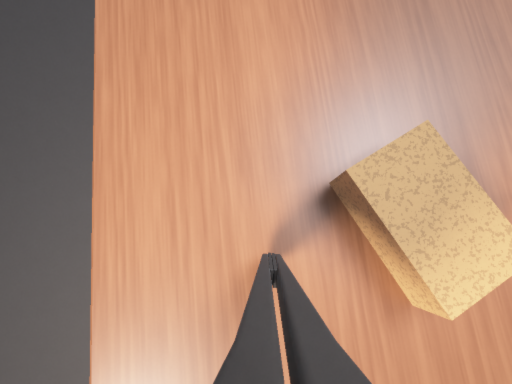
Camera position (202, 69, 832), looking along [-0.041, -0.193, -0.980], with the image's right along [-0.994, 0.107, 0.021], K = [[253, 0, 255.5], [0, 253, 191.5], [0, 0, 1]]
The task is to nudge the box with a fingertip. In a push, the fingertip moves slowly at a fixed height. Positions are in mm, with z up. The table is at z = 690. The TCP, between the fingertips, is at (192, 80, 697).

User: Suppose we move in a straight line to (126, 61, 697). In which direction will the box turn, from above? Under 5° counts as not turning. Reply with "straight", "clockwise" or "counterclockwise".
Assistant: clockwise

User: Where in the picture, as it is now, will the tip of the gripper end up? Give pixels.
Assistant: (388, 212)

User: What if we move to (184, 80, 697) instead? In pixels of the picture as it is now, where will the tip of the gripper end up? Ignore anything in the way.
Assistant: (287, 259)
